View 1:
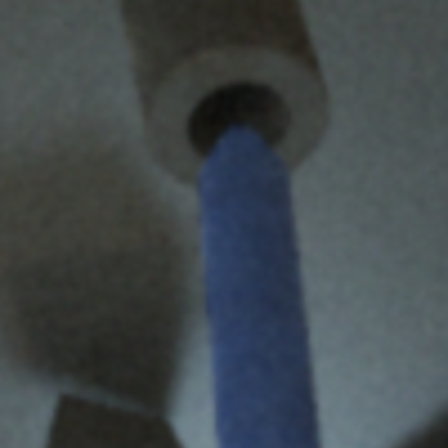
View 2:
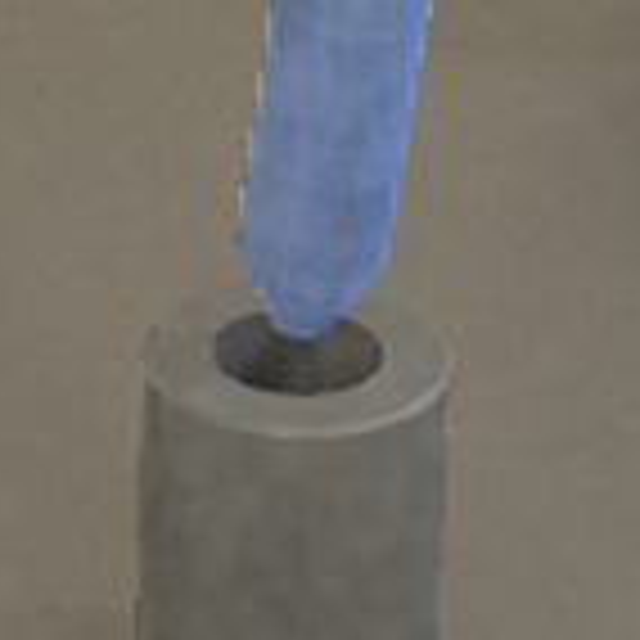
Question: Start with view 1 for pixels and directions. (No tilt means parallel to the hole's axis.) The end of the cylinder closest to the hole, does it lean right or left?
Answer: It leans right.
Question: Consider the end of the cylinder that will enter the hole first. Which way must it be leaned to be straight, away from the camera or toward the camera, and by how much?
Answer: Away from the camera, 5.7°
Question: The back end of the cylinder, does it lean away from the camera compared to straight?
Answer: Yes
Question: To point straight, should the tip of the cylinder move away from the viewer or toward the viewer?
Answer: away
